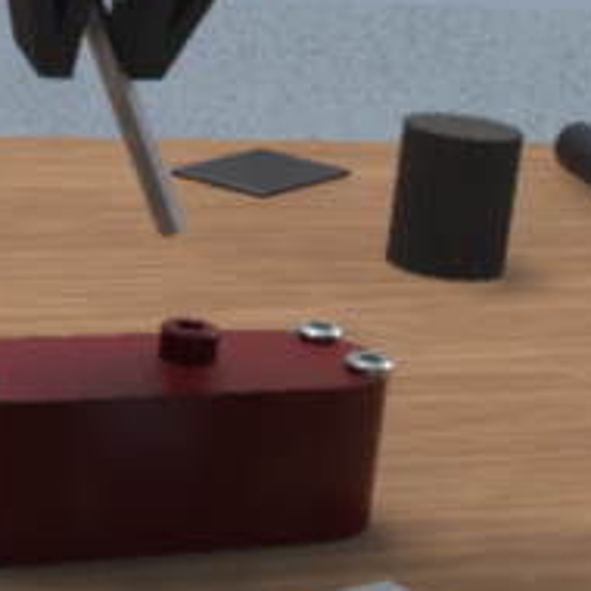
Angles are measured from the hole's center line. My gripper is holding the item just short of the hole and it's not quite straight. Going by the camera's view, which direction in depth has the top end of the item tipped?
Toward the camera
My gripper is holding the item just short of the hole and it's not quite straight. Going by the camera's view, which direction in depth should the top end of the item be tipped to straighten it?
Away from the camera
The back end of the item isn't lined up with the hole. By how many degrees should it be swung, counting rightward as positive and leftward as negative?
+24°
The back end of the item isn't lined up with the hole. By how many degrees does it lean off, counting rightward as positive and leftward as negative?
-24°
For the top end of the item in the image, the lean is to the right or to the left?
left
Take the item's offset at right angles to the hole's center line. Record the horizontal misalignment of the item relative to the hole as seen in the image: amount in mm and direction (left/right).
3.7 mm left
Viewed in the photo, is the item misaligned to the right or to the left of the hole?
Left
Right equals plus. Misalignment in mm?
-3.7 mm
